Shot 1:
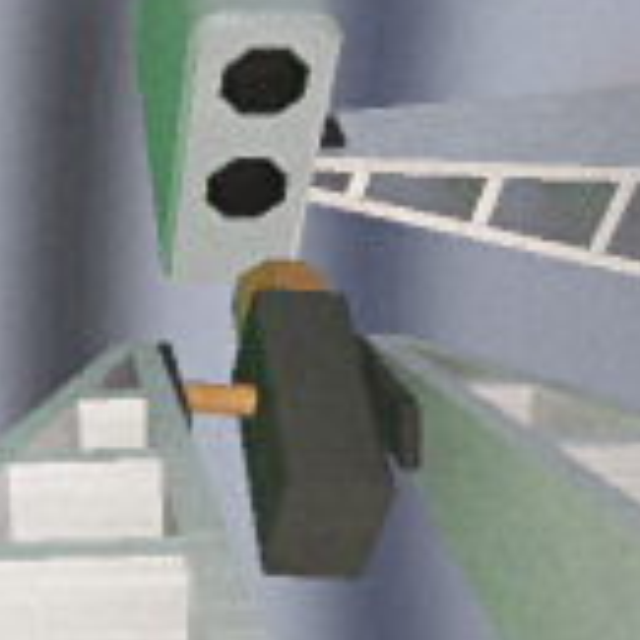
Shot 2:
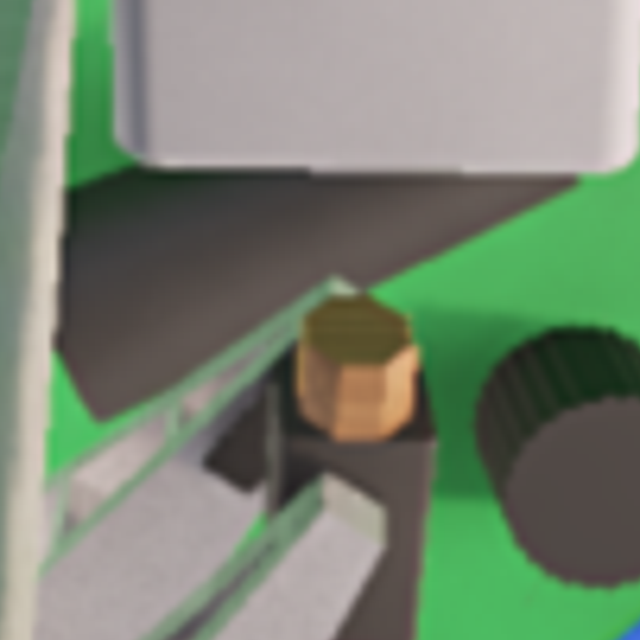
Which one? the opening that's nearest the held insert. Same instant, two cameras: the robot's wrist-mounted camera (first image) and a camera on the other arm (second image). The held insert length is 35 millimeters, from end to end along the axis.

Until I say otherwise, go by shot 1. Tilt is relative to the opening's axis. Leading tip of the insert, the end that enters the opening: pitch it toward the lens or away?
Toward the lens

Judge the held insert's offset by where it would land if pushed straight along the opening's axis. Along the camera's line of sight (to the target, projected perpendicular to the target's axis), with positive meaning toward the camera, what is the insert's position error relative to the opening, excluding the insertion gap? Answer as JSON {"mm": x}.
{"mm": 4}

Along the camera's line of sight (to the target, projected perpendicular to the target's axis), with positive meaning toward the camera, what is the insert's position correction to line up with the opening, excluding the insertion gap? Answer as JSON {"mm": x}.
{"mm": -4}

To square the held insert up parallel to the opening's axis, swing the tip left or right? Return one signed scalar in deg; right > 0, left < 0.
0

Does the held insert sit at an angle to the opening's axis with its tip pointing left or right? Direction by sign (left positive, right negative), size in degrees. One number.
0
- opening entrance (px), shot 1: (246,188)
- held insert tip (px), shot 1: (277,290)
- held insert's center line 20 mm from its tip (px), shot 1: (303,417)
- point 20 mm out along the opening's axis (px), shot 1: (269,296)
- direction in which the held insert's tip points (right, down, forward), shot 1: [0.00, -0.64, 0.77]
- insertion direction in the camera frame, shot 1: [-0.02, -0.68, 0.74]
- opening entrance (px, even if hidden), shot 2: (411,119)
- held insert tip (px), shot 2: (357,330)
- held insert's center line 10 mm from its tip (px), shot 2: (351,413)
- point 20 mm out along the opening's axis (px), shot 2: (406,301)
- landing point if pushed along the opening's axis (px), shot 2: (361,118)
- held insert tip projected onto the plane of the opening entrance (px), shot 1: (250,162)

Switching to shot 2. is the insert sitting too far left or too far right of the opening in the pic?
too far left

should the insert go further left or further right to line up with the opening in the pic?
further right
